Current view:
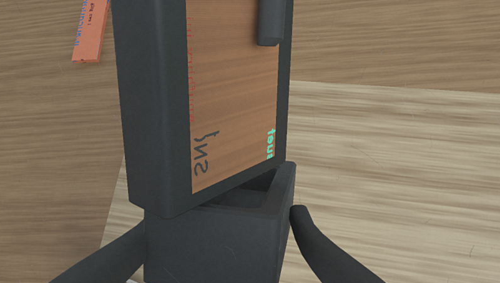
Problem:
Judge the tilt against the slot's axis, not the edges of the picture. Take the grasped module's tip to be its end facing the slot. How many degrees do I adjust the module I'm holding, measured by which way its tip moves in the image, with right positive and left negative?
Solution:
-3°

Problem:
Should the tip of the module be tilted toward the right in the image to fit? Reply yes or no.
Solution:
no

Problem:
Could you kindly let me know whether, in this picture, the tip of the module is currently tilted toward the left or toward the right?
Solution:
The tip is tilted toward the right.

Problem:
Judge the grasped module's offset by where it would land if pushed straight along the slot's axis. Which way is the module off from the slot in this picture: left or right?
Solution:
left

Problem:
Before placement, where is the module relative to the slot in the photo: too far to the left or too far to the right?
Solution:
It's too far to the left.

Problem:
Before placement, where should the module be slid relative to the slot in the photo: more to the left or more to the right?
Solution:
It should be slid more to the right.

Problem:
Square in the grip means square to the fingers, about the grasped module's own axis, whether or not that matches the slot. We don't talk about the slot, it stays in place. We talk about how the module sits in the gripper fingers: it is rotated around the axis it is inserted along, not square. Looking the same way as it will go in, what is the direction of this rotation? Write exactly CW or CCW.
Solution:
CW

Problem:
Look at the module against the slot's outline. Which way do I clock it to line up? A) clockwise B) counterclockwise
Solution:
B

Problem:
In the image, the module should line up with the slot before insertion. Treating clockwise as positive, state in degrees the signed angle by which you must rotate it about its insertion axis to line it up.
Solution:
-28°

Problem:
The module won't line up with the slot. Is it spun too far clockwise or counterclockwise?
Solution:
It's spun 28° too far clockwise.

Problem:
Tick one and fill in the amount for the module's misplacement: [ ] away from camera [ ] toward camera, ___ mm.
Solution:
Toward camera, 18.5 mm

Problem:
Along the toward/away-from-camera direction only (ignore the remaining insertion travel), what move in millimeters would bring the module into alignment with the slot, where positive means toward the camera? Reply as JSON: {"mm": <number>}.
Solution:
{"mm": -18.5}

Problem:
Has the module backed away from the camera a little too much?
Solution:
No

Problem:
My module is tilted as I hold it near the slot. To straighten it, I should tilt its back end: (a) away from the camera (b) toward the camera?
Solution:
a

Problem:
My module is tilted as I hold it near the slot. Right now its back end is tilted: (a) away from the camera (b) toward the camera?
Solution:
b

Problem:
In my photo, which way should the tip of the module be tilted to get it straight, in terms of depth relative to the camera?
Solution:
Toward the camera
